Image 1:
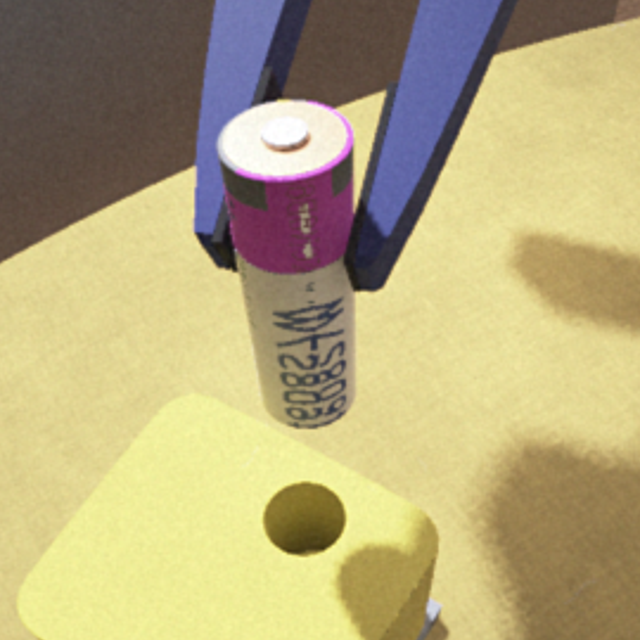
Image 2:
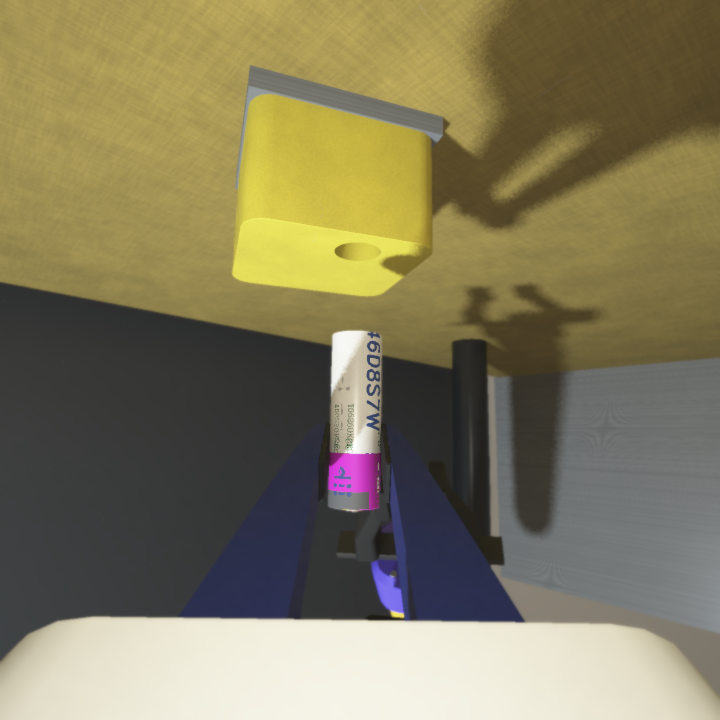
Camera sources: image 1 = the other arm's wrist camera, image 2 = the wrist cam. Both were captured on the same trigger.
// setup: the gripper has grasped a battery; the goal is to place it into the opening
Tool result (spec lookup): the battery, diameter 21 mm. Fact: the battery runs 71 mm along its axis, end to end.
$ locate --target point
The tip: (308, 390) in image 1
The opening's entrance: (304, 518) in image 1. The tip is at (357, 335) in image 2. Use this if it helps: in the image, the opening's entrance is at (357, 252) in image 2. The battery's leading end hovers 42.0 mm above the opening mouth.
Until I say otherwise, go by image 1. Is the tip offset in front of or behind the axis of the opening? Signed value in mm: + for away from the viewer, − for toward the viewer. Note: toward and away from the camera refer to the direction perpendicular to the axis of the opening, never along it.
+10
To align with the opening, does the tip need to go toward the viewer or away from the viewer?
toward
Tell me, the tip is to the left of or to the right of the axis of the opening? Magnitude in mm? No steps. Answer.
right, 4 mm
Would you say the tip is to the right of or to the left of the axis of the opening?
right
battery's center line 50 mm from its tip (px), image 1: (293, 225)
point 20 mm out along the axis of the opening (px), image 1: (299, 479)
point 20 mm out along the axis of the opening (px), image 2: (356, 293)
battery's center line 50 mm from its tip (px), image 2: (355, 455)
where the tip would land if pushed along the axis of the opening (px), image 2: (358, 242)
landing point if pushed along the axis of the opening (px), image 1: (317, 483)
